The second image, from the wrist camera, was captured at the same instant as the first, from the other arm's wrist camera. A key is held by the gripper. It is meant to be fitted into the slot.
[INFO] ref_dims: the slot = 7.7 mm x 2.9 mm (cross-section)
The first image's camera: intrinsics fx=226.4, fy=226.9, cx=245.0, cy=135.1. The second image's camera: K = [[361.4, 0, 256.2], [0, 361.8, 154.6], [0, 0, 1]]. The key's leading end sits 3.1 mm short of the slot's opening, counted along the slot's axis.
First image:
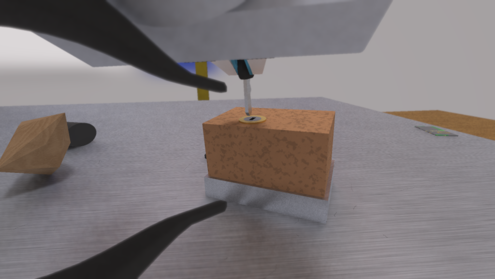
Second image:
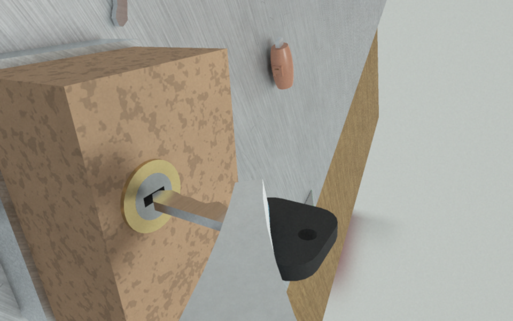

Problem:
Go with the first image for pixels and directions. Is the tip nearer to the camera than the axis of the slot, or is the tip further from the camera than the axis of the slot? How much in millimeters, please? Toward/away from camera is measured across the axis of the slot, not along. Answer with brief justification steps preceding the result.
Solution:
The first image: tip at (249, 115), slot at (252, 118)
The second image: tip at (156, 196), slot at (154, 196)
Let g be the gap along the axis, d the offset away from the first image's camera, and s the offset to the right in the first image
s ≈ -2.4 mm
In the first image it looks 2.7 mm out along the axis: 0.97 g + 0.26 d = 2.7
In the second image it looks 0.0 mm across the axis (down is positive): -0.89 d + 0.46 s = 0.0
Solving: g = 3.1 mm, d = -1.2 mm
So: nearer, 1.2 mm
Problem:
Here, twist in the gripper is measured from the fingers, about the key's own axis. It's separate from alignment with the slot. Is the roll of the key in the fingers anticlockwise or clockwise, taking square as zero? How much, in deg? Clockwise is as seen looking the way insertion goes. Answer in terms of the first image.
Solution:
clockwise, 13°
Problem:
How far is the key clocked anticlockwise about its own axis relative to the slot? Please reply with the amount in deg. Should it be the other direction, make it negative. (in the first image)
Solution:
0
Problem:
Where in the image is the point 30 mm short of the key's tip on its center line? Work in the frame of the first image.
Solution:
(246, 73)
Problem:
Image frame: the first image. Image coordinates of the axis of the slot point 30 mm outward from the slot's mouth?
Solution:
(250, 77)
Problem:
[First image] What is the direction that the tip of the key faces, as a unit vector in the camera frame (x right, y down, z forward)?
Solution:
[0.06, 0.94, 0.33]
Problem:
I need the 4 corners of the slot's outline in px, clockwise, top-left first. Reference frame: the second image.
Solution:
(143, 198), (163, 185), (165, 194), (145, 207)
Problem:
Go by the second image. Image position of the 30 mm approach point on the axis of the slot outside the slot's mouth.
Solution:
(245, 224)
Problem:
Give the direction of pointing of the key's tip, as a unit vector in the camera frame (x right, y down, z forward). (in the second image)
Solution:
[-0.85, -0.16, 0.50]
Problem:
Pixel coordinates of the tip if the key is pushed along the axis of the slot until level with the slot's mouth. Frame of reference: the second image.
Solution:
(148, 194)
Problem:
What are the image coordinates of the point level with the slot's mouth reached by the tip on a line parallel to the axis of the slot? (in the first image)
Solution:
(249, 119)
